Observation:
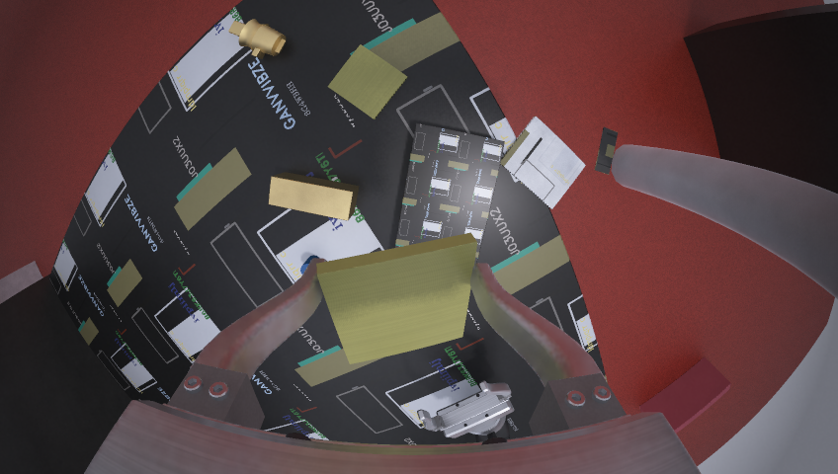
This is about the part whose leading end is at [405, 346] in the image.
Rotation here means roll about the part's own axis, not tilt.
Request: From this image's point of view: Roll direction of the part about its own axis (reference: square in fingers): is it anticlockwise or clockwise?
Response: Anticlockwise
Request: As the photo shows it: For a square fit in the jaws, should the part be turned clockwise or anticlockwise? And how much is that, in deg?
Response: 15° clockwise
